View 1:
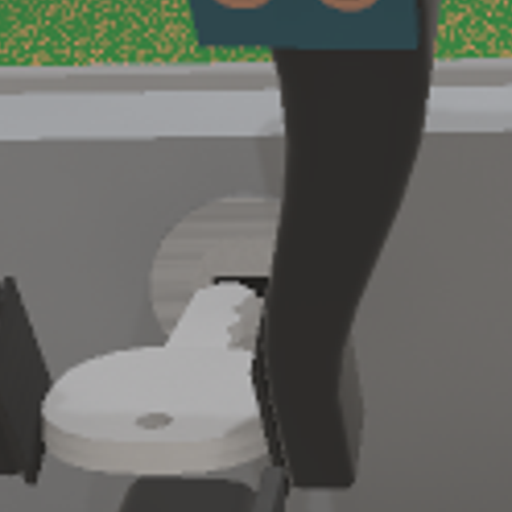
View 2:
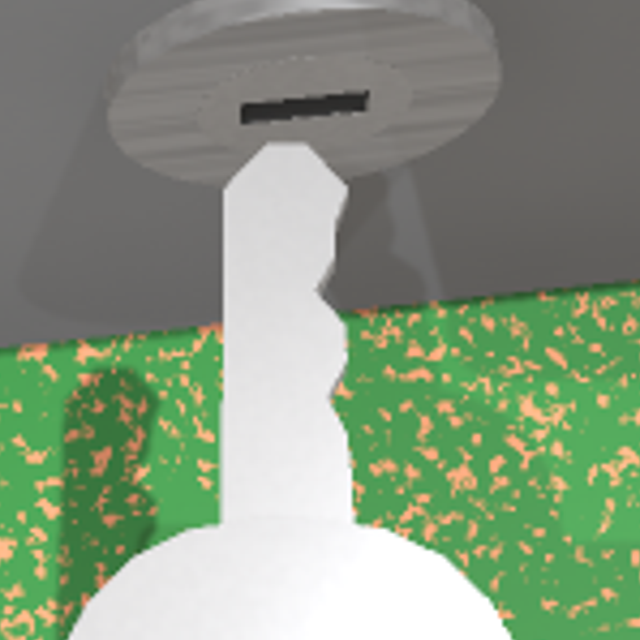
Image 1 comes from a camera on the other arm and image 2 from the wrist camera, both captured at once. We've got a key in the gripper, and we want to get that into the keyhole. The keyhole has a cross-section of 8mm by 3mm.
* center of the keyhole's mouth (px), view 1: (244, 287)
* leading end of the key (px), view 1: (230, 292)
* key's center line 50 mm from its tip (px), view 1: (143, 457)
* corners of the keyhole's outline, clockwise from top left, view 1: (213, 276), (274, 275), (274, 297), (213, 298)
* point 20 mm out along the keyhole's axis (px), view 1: (233, 342)
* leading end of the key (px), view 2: (286, 151)
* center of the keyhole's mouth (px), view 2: (304, 107)
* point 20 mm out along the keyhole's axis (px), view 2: (343, 412)
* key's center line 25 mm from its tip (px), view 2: (288, 550)
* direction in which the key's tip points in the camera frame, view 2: [0.01, -0.95, 0.32]
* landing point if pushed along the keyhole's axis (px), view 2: (280, 107)
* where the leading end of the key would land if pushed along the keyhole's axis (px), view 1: (232, 284)
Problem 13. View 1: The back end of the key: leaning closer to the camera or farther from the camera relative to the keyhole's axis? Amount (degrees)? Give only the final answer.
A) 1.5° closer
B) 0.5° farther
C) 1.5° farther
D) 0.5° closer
C
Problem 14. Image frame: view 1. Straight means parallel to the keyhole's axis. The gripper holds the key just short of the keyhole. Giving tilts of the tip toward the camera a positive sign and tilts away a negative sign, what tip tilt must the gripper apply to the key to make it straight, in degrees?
-1.5°
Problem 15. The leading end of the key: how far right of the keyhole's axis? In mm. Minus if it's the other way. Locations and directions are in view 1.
-1.5
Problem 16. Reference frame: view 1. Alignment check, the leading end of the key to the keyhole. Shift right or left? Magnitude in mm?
right, 1.5 mm
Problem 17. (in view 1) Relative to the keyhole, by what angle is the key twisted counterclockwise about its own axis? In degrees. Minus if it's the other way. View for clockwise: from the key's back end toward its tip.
0.0
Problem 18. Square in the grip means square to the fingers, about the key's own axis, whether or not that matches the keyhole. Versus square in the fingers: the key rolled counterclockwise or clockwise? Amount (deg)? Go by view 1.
0.0°
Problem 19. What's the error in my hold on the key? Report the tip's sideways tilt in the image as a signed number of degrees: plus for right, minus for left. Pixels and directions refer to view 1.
6.0°
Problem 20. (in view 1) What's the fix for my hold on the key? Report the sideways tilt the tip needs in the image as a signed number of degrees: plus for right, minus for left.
-6.0°
